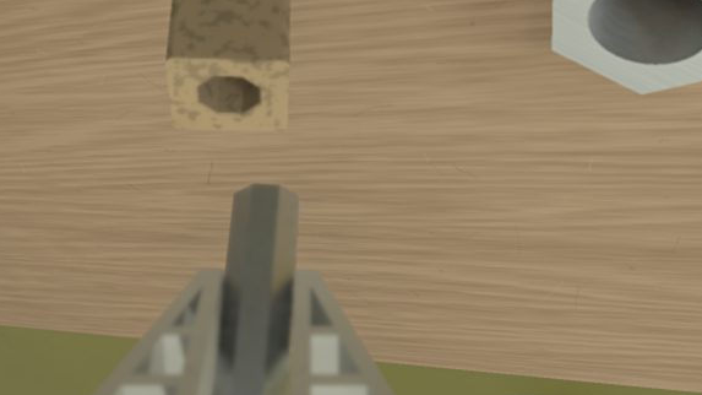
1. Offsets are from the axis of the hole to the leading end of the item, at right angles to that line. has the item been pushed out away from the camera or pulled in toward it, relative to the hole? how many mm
pulled in toward the camera, 8 mm

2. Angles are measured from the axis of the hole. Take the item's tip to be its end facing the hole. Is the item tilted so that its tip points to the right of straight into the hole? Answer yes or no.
yes

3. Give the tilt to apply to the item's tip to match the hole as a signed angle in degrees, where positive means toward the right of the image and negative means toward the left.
-3°

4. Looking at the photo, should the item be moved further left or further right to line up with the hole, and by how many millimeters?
Further left, 7 mm
